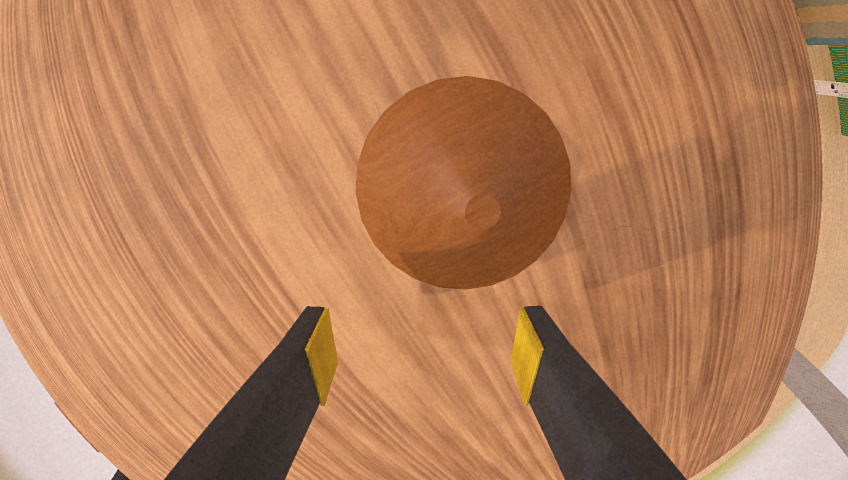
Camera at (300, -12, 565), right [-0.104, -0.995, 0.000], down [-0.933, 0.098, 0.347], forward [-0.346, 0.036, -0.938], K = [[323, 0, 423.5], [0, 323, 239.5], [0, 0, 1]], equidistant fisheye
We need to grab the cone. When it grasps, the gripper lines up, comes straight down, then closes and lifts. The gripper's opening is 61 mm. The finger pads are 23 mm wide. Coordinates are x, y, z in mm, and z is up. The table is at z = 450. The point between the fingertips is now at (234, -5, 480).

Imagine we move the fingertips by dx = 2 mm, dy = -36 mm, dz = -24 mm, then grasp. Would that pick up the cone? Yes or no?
No

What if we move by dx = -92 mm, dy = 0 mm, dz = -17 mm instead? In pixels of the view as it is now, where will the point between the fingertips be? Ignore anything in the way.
(441, 446)

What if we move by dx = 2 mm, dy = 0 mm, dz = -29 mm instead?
(423, 290)
